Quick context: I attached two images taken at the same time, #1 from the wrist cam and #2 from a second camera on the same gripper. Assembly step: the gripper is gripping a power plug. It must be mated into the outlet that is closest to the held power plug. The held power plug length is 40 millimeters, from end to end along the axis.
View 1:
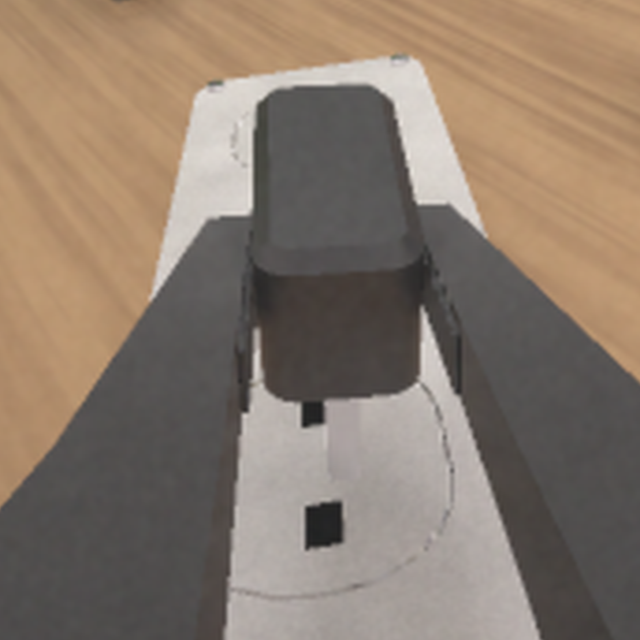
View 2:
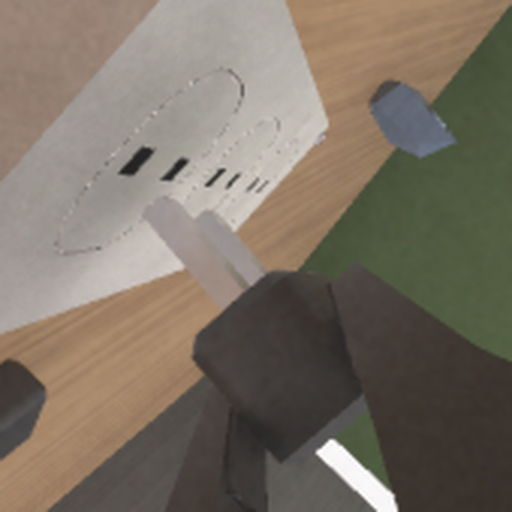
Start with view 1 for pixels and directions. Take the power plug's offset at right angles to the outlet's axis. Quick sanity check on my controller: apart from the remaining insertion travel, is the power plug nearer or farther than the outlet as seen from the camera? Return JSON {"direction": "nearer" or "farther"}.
{"direction": "farther"}
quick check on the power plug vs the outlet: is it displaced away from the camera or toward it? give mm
away from the camera, 4.7 mm
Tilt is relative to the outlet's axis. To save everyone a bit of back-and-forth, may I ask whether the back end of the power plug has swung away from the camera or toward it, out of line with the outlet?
Toward
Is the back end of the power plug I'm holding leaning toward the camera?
Yes.
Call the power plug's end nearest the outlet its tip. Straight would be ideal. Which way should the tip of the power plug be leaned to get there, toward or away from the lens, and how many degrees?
Toward the lens, 7.8°
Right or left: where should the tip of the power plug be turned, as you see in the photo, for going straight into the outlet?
right
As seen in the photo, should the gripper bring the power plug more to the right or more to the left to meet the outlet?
It should bring it more to the left.
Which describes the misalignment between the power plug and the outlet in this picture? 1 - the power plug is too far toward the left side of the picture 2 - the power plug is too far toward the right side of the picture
2
